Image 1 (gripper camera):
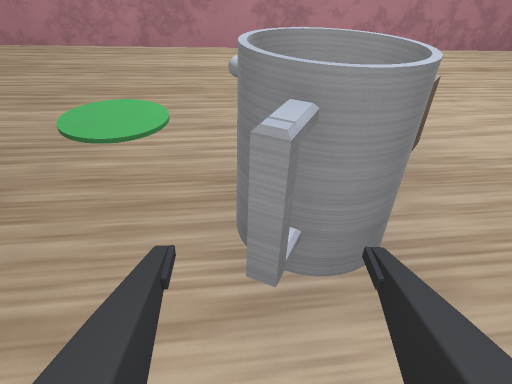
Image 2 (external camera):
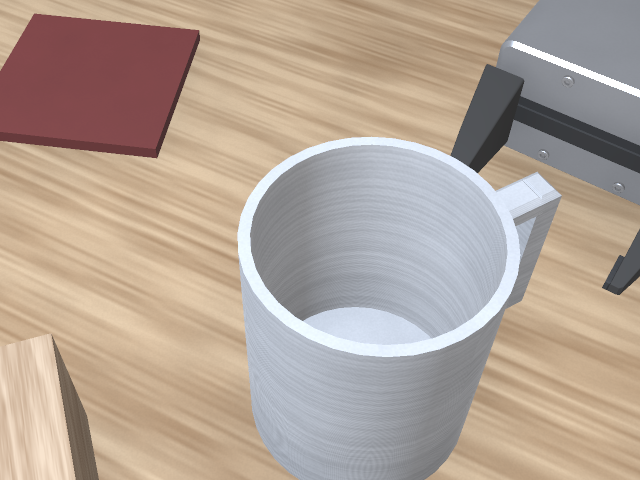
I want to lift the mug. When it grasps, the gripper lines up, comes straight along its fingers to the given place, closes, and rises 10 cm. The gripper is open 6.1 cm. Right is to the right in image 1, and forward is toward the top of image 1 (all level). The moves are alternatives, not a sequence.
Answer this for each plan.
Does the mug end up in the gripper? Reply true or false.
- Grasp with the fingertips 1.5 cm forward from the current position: true
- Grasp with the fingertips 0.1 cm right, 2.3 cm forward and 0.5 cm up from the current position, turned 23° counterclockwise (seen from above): false
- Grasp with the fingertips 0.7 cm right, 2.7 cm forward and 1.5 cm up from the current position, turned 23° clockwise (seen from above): true
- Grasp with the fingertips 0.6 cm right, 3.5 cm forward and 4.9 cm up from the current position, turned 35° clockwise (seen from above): false
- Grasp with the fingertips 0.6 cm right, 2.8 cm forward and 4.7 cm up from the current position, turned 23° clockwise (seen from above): false
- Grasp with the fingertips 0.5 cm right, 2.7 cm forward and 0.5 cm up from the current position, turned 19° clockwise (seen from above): true
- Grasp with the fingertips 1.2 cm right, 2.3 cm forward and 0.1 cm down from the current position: true
